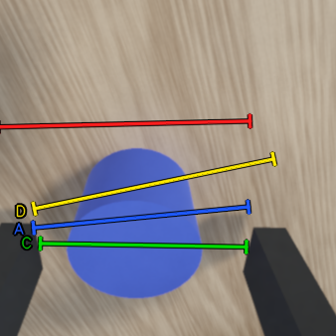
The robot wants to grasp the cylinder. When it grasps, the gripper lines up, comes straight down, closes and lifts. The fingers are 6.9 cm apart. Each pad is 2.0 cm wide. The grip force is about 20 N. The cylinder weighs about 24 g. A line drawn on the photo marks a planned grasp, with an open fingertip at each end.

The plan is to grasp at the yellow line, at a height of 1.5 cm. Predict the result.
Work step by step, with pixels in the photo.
Open fingertips: [34, 208] and [273, 159]
Way in: clear.
The fingers overlap it by 1.2 cm from their tips.
Width at the pads: 3.5 cm
Once gripped, the pads press on it about 15° from head-on.
Weight: about 24 g
Center of mass: [136, 220], 1.1 cm horizontally from the middle of where it's gripped
The pads can hold that.
Answer: It's held firmly, and lifts cleanly.
